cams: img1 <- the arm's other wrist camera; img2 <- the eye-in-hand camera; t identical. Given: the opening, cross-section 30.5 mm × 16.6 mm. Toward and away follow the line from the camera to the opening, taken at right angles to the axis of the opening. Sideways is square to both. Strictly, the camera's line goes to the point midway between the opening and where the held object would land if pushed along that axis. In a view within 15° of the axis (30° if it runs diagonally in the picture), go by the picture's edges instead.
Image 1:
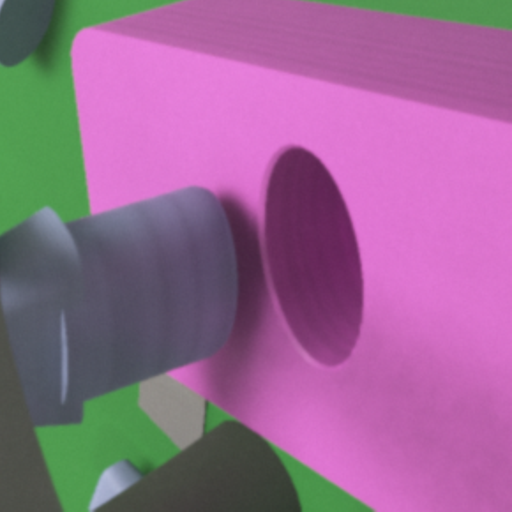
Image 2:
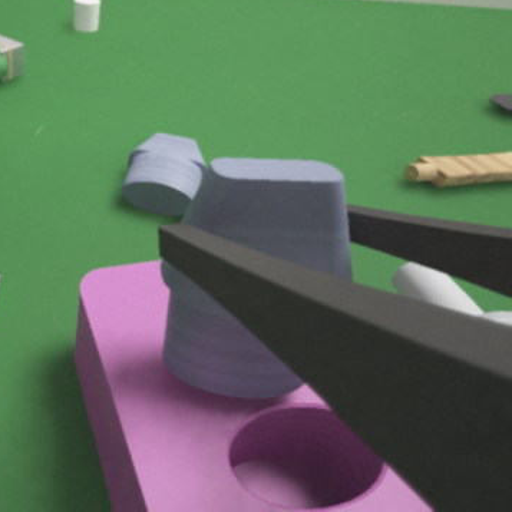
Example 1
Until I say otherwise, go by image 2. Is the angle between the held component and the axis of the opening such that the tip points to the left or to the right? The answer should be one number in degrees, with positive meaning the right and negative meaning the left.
+8

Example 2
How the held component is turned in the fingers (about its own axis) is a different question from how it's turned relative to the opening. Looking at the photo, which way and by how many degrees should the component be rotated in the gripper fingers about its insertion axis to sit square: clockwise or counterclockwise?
counterclockwise, 17°

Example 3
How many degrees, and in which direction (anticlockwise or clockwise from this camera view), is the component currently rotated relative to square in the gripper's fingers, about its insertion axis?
17°, clockwise

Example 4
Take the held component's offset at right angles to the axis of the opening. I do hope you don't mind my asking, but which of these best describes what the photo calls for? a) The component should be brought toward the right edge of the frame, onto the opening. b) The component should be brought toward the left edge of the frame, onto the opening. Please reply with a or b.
a

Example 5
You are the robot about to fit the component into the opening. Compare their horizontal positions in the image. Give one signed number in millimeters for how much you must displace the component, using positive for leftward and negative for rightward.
-17.2 mm

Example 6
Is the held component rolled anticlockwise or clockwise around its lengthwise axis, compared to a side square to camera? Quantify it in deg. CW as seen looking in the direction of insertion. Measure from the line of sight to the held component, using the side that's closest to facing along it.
Anticlockwise, 22°

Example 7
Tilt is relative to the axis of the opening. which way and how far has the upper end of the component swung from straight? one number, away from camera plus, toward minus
+5°

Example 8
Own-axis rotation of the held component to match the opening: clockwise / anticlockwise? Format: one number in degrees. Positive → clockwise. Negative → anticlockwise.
-17

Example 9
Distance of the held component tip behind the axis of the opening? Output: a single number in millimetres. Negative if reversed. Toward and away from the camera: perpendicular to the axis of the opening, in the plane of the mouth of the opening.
+4.4

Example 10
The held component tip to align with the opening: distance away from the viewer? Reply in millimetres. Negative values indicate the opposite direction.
-4.4

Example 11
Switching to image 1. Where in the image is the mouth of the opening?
(308, 260)

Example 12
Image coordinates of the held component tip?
(206, 271)

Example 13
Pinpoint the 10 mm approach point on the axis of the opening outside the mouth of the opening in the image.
(250, 286)

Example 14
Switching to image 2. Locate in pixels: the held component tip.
(234, 365)

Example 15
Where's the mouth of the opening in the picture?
(307, 452)

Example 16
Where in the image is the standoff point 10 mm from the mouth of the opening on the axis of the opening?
(326, 424)

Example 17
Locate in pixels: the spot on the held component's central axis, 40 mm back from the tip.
(269, 196)

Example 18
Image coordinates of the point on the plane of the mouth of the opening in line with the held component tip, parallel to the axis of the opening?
(230, 374)

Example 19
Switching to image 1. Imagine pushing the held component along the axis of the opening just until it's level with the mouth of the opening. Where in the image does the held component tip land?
(224, 263)
